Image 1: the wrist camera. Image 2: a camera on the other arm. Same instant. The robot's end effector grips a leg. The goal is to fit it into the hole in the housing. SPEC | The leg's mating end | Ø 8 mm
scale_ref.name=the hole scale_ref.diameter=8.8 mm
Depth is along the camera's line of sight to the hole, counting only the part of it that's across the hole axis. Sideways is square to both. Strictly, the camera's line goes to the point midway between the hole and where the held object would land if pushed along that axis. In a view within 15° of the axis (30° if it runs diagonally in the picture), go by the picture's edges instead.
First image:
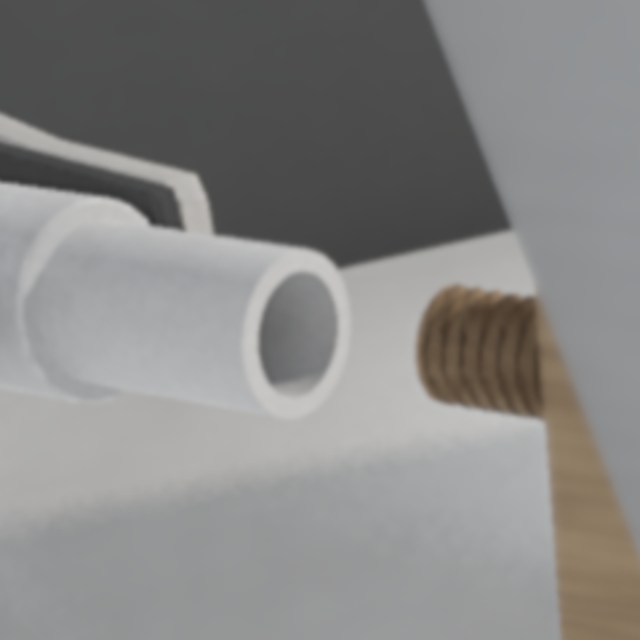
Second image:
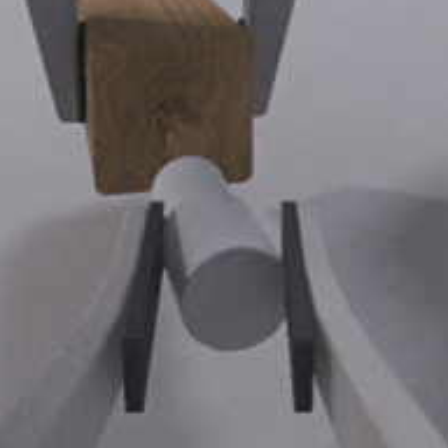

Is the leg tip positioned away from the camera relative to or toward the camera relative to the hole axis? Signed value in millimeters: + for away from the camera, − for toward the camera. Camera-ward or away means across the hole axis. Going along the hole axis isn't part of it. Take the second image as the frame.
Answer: -1.2
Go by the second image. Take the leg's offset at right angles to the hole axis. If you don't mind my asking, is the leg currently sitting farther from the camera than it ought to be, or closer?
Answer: closer
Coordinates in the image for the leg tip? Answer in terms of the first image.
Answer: (446, 343)
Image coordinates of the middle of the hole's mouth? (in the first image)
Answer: (299, 334)
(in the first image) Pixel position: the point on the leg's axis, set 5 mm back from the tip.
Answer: (516, 355)
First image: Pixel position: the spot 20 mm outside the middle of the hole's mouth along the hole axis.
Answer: (562, 378)
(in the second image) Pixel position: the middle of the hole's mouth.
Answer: (188, 190)
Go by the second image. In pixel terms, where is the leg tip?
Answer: (189, 144)
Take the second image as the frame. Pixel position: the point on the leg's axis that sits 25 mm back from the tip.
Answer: (165, 96)
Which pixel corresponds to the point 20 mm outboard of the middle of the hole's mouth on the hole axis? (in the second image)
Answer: (167, 144)
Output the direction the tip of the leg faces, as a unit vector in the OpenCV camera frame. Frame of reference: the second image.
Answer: [0.23, 0.20, -0.95]
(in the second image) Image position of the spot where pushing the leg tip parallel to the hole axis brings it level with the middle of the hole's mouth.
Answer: (205, 175)
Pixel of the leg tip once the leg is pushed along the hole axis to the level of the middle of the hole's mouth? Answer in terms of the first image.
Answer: (268, 315)
